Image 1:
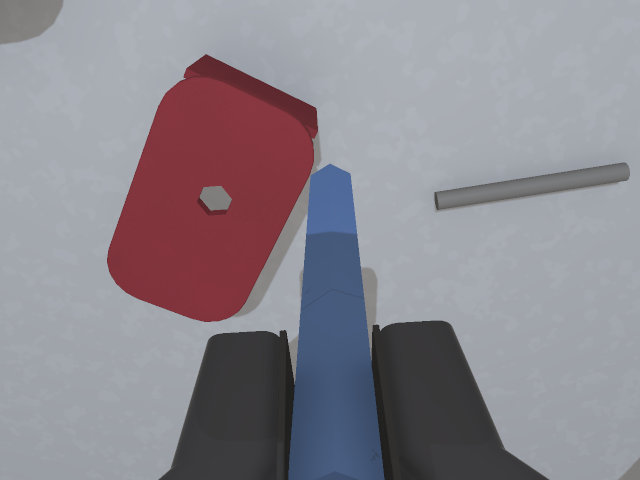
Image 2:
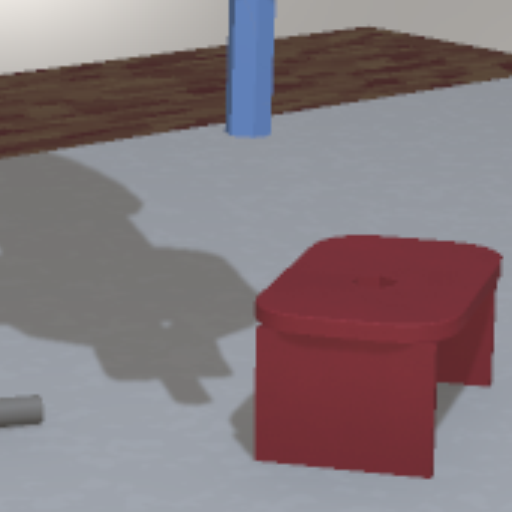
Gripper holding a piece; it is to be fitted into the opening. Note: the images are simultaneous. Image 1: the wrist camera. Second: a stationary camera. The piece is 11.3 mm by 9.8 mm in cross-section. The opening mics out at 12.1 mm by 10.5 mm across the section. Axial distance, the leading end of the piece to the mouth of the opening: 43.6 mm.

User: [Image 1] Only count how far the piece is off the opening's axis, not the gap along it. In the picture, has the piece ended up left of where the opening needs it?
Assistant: No

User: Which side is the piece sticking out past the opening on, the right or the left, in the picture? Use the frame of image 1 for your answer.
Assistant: right

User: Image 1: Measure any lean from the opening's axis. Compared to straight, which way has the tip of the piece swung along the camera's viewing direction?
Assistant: Toward the camera

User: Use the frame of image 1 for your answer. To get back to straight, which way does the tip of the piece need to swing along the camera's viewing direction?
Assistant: Away from the camera

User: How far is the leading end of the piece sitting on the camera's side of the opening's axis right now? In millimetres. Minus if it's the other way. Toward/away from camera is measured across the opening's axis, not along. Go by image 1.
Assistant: 30.0

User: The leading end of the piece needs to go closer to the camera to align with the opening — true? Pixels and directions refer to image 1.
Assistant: no
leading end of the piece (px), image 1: [331, 185]
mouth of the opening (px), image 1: [214, 200]
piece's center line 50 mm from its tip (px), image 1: [333, 303]
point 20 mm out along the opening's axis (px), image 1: [204, 225]
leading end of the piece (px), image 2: [247, 133]
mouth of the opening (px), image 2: [374, 281]
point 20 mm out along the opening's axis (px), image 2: [376, 205]
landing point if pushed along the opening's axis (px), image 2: [245, 309]
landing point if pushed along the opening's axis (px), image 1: [325, 137]

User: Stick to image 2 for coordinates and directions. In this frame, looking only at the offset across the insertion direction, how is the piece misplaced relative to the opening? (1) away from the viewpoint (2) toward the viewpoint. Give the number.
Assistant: 2

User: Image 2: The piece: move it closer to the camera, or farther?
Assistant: Farther
